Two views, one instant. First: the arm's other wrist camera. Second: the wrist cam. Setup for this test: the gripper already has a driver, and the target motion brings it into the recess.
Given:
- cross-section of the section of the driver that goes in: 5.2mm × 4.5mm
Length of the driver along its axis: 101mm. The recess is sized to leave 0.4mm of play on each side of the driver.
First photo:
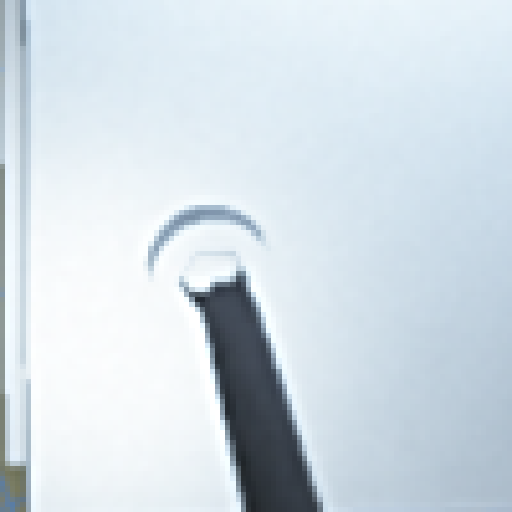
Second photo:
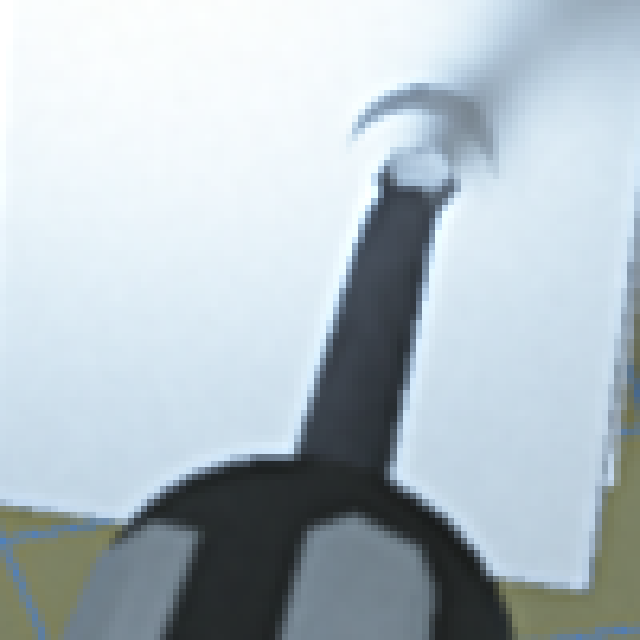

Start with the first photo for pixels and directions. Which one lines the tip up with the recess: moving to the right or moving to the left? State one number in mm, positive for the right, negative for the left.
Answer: -0.6

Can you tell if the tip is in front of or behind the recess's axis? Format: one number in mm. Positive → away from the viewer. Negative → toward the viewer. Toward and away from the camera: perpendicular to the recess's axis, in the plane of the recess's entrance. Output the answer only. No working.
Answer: 0.2

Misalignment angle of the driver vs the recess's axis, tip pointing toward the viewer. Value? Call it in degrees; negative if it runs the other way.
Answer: 4
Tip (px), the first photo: (228, 303)
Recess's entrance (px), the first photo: (214, 282)
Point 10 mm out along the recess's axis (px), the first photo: (225, 316)
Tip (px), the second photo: (401, 214)
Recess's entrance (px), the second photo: (415, 184)
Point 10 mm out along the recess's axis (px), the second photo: (405, 237)
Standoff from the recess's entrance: 6.1 mm
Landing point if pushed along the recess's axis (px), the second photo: (407, 183)
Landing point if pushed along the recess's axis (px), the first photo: (221, 282)
